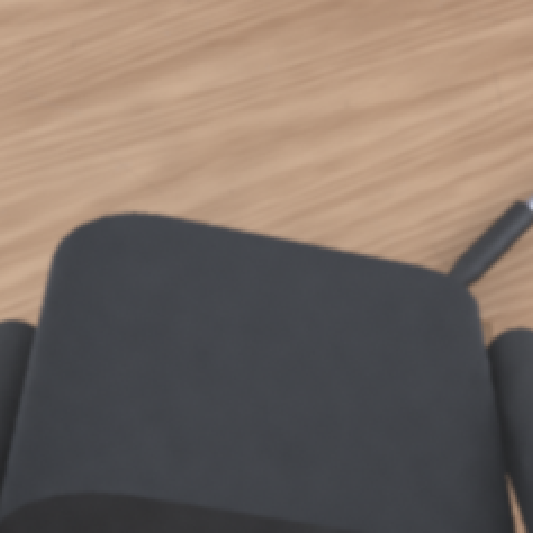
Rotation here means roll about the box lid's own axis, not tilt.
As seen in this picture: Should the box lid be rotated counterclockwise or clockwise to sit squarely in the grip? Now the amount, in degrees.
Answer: counterclockwise, 15 degrees
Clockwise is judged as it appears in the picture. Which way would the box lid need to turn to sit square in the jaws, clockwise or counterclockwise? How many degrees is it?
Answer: counterclockwise, 15 degrees
